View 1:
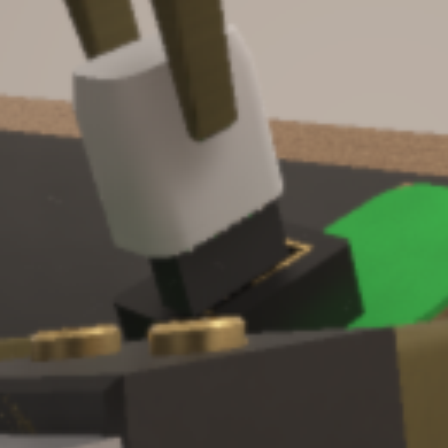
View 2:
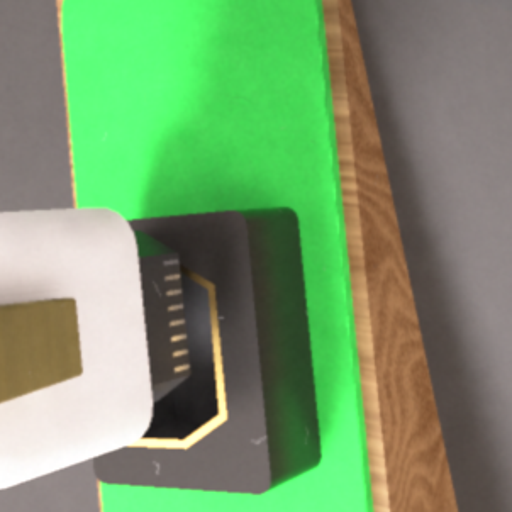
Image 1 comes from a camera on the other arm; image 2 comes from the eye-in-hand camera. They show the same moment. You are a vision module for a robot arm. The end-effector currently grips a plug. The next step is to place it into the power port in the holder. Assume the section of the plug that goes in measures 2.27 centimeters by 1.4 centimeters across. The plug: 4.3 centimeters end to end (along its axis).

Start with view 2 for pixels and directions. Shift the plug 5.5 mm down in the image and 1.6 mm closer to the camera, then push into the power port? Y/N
Yes. It's already straight, so go ahead.
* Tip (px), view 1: [217, 277]
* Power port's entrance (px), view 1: [232, 269]
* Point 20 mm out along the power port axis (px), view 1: [206, 170]
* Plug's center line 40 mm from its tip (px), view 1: [160, 64]
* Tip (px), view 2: [140, 315]
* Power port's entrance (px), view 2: [166, 352]
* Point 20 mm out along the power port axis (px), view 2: [78, 374]
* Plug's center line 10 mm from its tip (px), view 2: [97, 323]
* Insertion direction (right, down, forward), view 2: [0.59, 0.01, 0.81]
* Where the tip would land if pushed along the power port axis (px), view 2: [147, 314]
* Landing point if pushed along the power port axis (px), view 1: [219, 286]

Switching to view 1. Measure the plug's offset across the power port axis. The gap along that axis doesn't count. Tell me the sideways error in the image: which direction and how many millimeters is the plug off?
Left, 2.9 mm

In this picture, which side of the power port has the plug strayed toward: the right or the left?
It has strayed toward the left.
